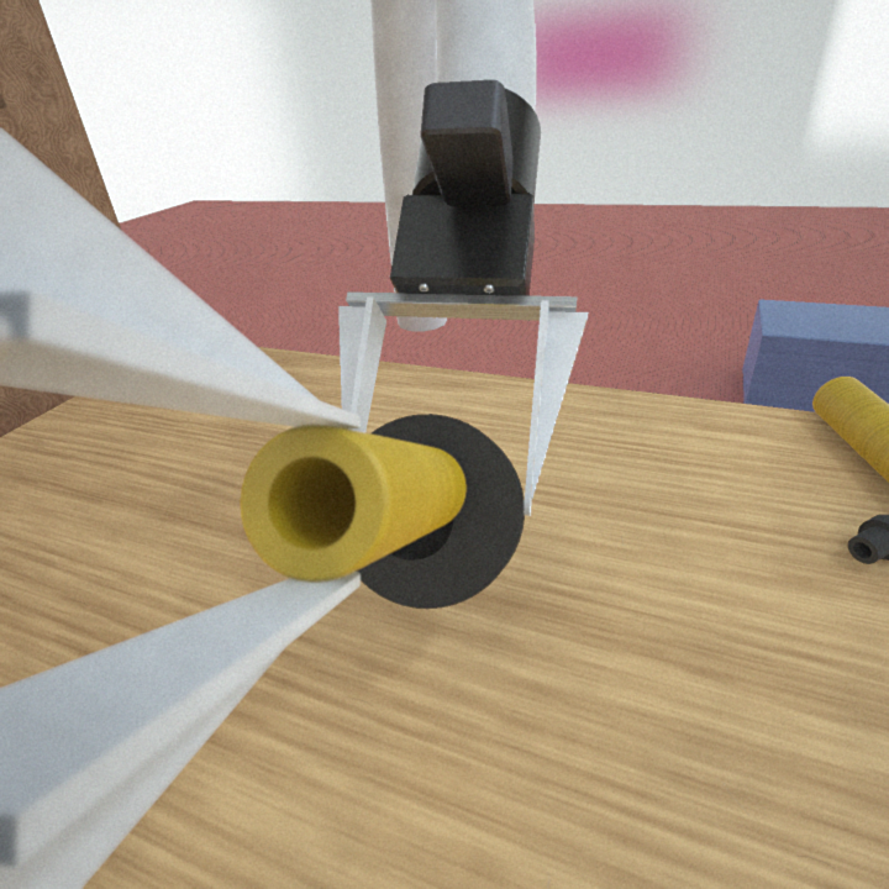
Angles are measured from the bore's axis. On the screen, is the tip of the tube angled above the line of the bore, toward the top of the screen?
Yes

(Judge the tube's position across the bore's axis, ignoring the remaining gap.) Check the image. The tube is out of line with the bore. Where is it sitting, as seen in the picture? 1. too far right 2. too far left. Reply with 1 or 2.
1

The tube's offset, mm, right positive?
7.8 mm

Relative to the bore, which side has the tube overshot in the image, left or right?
Right

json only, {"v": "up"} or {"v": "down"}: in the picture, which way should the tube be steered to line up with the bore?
{"v": "down"}

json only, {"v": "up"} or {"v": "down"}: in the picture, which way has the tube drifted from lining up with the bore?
{"v": "up"}
